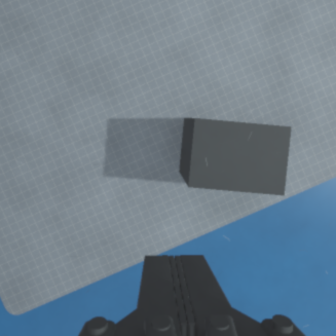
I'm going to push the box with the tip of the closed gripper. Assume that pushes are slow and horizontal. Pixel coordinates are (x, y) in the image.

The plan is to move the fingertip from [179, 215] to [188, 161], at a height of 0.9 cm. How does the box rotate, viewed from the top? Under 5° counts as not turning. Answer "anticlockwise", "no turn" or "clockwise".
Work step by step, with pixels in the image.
In the image, it goes mostly up.
The center of mass is at [227, 152]. Projected to the push's height, it's at [220, 148].
The push's line passes left of the center of mass.
Pushing up, left of the center of mass, turns it clockwise.
Answer: clockwise
